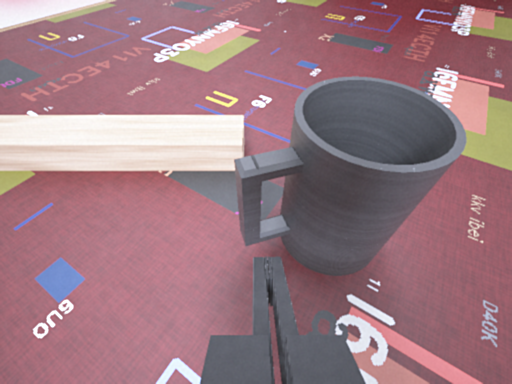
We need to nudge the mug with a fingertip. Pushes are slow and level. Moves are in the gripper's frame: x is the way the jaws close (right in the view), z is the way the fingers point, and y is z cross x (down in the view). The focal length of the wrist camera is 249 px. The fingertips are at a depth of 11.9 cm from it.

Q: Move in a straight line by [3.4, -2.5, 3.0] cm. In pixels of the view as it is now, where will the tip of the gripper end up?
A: [323, 203]

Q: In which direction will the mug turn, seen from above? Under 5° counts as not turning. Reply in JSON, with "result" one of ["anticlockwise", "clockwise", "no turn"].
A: {"result": "no turn"}
